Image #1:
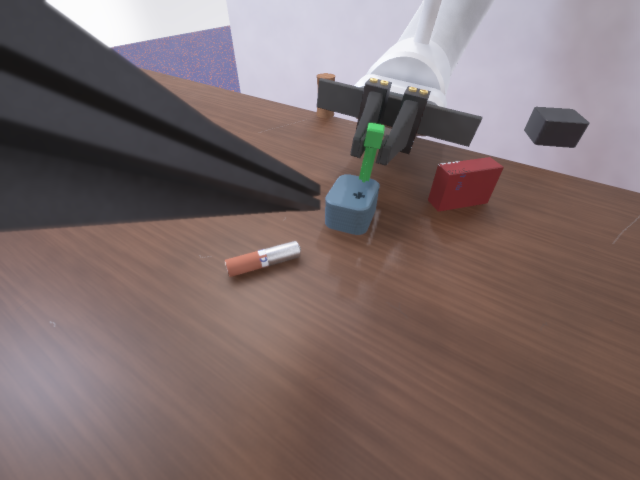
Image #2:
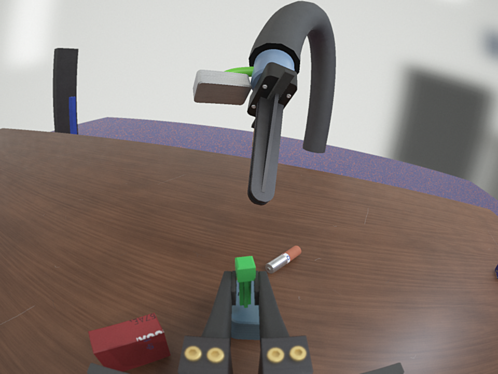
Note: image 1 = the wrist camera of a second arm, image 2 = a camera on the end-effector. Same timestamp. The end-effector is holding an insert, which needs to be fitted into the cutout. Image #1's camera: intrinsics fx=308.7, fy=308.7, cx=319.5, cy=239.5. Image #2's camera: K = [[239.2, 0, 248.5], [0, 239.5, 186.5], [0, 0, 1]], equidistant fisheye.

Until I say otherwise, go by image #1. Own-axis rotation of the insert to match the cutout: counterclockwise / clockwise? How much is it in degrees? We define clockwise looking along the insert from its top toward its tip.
Unclear from this view: somewhere between 31 degrees clockwise and 1 degree clockwise. A closer look or another angle would help.
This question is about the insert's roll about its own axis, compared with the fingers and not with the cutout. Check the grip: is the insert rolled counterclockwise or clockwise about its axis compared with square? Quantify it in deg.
Can't tell exactly from this view: somewhere between 14 degrees clockwise and 16 degrees counterclockwise. A closer look or another angle would help.
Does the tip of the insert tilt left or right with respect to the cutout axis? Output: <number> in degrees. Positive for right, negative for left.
-6
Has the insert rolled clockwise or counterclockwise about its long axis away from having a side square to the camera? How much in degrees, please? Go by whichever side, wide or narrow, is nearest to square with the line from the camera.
Can't tell exactly from this view: somewhere between 31 degrees clockwise and 8 degrees counterclockwise. A closer look or another angle would help.
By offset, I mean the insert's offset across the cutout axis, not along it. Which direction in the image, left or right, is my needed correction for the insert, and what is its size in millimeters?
Left, 2.2 mm
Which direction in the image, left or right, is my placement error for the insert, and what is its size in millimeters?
Right, 2.2 mm
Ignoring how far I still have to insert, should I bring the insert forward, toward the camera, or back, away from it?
I should bring it forward.
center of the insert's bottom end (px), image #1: (363, 179)
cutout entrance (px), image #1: (358, 195)
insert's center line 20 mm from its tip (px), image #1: (370, 153)
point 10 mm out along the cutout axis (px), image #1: (360, 182)
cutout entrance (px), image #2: (243, 294)
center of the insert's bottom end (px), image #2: (245, 303)
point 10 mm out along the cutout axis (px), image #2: (245, 284)
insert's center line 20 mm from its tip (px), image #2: (245, 283)
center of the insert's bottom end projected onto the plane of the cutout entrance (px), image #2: (244, 308)
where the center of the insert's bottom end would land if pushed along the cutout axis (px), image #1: (363, 185)
